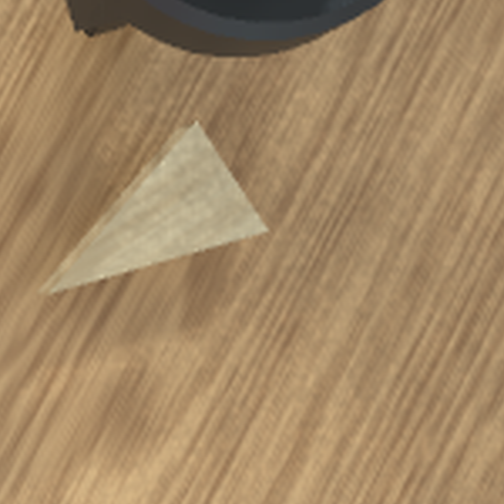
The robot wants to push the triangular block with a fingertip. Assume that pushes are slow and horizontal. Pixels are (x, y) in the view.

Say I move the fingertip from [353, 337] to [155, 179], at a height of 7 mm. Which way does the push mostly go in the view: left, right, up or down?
left

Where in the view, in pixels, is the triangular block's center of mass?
[161, 217]

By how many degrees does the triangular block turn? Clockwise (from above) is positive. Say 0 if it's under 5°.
-42
